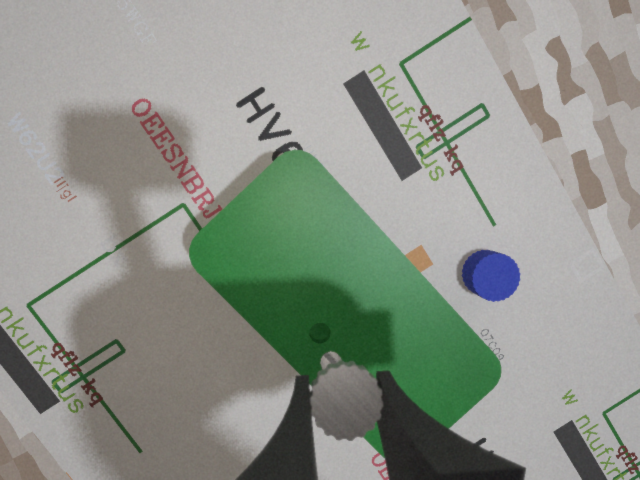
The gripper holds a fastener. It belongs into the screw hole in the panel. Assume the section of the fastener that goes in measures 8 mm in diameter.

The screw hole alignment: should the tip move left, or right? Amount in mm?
2 mm left

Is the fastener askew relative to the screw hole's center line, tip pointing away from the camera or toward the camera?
away

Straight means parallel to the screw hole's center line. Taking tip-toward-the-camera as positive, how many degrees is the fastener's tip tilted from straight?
-11 degrees

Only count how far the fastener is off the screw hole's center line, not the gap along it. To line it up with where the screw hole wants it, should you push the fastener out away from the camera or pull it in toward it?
Pull in

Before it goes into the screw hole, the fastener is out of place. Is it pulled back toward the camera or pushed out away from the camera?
Pushed out
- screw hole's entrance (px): (320, 333)
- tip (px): (330, 361)
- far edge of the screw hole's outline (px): (322, 343)
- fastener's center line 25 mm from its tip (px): (336, 377)
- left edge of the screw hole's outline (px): (309, 335)
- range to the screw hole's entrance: 18.7 cm
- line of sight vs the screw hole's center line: 19°
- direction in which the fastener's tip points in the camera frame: [-0.05, 0.09, 0.99]
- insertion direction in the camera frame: [-0.06, -0.11, 0.99]
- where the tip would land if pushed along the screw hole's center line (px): (326, 340)
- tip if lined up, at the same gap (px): (323, 352)
